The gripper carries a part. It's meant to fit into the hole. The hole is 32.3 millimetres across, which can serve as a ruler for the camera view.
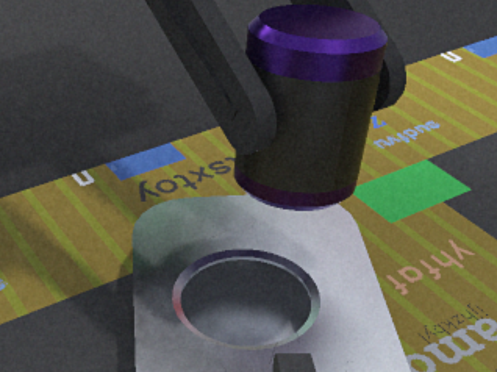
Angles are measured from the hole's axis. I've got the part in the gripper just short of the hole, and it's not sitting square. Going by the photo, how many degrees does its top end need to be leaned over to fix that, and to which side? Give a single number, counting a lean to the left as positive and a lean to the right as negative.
2°
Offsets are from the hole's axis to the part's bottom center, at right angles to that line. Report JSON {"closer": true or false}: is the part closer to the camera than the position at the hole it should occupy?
{"closer": false}
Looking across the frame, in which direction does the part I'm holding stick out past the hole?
To the right.
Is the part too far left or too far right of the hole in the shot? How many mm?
Right, 8.6 mm
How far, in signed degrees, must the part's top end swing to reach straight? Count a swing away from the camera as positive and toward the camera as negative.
-8°
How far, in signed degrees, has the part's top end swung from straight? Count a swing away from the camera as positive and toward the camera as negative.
+8°
